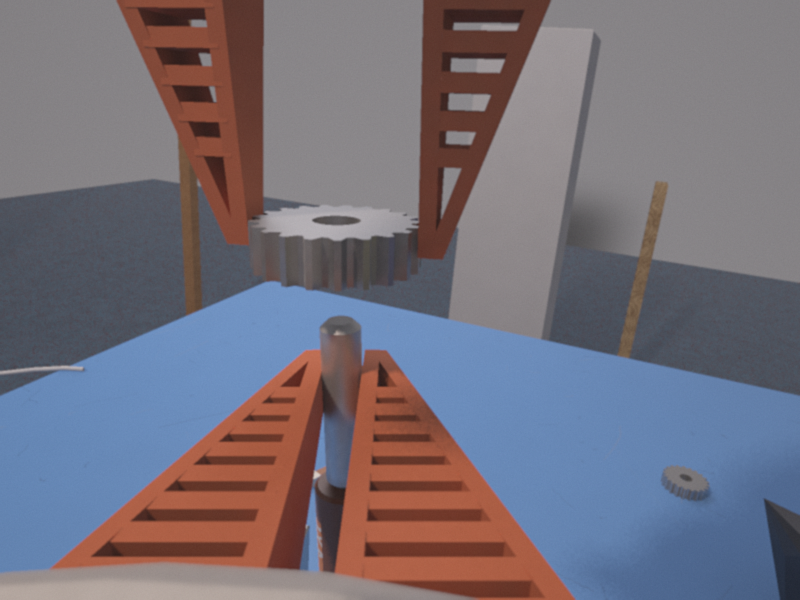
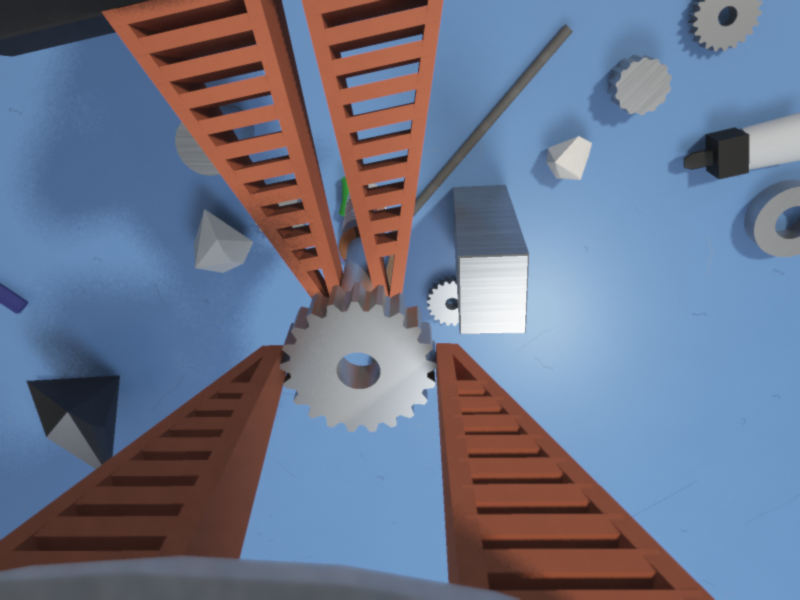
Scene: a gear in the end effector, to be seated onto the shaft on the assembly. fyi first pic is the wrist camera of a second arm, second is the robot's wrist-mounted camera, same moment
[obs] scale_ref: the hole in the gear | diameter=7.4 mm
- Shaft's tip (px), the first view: (340, 320)
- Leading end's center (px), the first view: (336, 265)
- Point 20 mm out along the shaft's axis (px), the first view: (335, 189)
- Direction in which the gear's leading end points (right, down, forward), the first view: [-0.03, 0.94, 0.33]
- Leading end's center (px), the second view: (361, 348)
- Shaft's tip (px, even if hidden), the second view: (355, 309)
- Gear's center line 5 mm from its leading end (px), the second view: (359, 364)
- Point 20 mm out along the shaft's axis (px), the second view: (348, 370)
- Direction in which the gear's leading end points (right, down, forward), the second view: [0.01, -0.46, 0.89]
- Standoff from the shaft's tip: 7.7 mm
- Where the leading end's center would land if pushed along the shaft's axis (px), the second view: (363, 326)
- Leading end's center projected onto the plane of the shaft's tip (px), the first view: (338, 311)
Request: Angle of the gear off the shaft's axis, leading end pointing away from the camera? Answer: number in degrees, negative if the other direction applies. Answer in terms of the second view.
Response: 0
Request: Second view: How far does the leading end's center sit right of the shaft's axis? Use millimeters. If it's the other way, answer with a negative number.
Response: 1.8
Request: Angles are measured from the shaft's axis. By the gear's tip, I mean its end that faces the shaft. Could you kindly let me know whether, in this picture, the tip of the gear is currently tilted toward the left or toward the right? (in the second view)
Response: The tip is tilted toward the right.
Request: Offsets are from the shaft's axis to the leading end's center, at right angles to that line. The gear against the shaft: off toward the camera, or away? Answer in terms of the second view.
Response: away
